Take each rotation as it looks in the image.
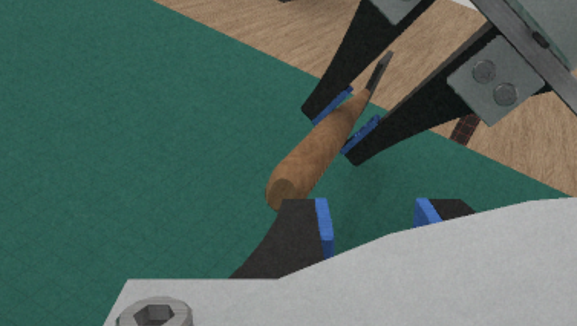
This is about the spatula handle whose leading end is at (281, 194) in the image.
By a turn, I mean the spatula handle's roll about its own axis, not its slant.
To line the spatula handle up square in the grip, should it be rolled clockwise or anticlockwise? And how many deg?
Clockwise, 20°
